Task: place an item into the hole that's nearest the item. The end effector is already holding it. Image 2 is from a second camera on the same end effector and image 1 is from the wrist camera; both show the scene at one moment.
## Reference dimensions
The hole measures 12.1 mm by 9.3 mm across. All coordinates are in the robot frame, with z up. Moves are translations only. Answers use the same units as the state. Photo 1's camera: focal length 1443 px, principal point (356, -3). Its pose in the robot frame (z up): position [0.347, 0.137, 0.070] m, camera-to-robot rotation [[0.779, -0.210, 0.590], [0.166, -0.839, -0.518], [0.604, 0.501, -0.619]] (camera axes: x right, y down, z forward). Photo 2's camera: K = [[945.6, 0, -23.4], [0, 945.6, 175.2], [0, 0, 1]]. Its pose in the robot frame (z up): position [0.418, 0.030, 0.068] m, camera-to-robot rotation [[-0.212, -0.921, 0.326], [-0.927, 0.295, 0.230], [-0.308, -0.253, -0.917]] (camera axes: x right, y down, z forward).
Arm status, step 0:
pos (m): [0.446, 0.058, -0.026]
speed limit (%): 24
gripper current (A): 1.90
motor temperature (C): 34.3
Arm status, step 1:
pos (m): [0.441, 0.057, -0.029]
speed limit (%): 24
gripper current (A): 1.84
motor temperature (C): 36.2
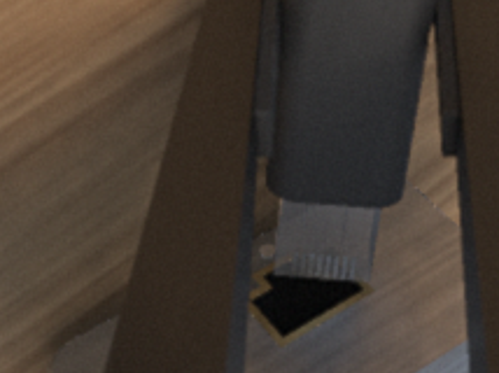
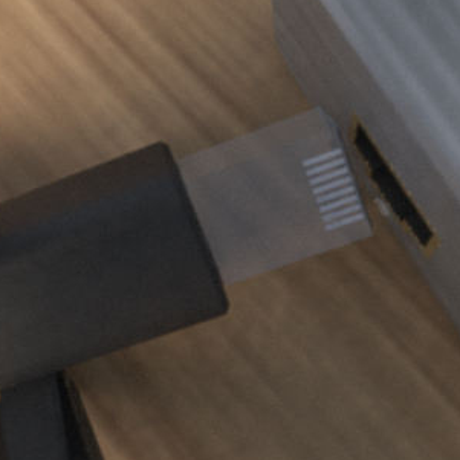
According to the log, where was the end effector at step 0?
[0.446, 0.058, -0.026]
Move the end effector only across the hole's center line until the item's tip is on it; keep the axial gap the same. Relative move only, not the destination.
[-0.004, -0.001, 0.002]
